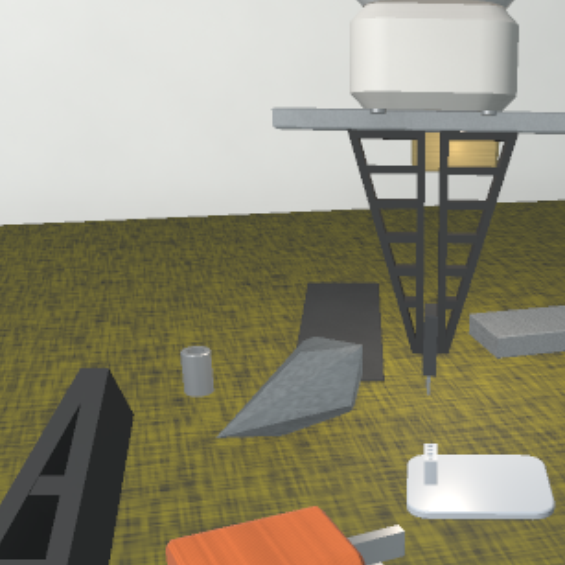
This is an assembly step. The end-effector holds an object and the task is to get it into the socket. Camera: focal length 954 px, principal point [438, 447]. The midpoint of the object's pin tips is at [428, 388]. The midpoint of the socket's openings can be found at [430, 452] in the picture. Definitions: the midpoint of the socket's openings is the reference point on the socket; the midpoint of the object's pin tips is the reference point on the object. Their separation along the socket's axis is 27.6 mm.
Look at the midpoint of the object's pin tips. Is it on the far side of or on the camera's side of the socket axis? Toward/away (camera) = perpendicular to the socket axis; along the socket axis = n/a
Camera's side
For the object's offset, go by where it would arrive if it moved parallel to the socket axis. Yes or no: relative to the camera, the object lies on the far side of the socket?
No
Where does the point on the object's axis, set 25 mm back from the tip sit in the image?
[430, 318]
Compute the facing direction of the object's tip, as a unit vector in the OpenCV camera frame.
[-0.04, 0.91, 0.41]
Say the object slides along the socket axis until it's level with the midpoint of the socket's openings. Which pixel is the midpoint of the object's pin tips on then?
[426, 460]
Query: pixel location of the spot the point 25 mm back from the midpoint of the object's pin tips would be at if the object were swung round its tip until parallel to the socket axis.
[429, 318]
